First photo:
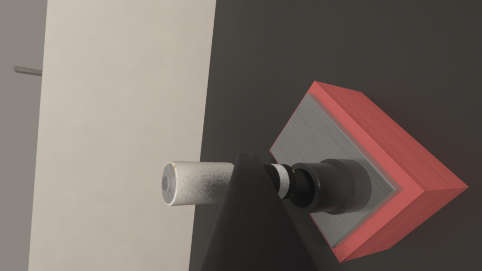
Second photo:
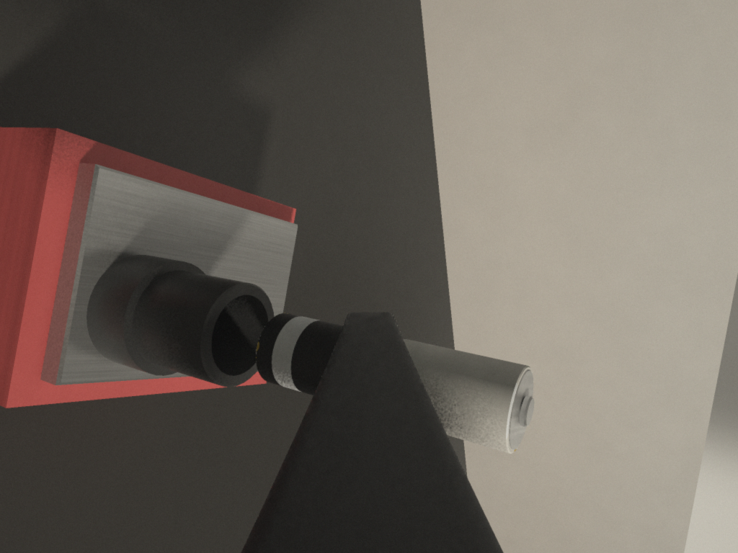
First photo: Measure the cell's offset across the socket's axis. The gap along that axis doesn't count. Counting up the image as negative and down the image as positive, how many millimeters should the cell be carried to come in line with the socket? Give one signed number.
+3.0 mm
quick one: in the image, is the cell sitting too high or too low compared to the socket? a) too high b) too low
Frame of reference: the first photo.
a
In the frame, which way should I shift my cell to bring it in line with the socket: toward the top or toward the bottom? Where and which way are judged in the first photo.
bottom
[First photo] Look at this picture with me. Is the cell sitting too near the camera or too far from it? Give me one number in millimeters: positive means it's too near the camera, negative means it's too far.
-1.0 mm
